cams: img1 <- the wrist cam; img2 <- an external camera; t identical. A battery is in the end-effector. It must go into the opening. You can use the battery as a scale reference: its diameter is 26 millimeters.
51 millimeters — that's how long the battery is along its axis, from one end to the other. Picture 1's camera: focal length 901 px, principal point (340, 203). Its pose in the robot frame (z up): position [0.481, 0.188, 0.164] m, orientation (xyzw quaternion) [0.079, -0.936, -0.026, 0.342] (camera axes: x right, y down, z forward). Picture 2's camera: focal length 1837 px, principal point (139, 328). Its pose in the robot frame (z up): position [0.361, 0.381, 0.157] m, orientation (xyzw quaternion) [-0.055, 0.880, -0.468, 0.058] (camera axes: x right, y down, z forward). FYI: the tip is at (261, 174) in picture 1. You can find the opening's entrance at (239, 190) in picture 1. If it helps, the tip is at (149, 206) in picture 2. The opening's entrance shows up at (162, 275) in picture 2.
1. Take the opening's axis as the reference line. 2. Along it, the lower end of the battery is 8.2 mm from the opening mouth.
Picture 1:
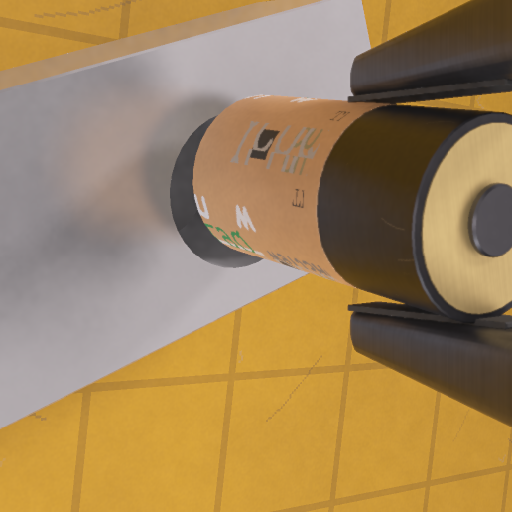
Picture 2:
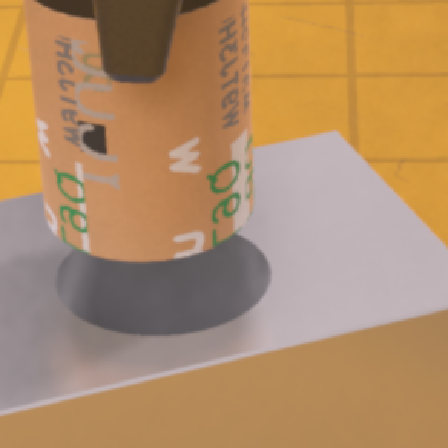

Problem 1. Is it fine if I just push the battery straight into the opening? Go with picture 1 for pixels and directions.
No. Move the battery 3 mm toward the bottom of the picture and 2 mm to the far side. Then push it straight in.
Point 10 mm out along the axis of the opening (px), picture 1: (273, 195)
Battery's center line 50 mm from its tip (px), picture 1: (492, 219)
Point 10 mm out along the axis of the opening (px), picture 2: (159, 206)
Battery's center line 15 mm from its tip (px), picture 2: (142, 100)
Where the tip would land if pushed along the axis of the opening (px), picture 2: (152, 262)
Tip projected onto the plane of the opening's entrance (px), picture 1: (234, 171)
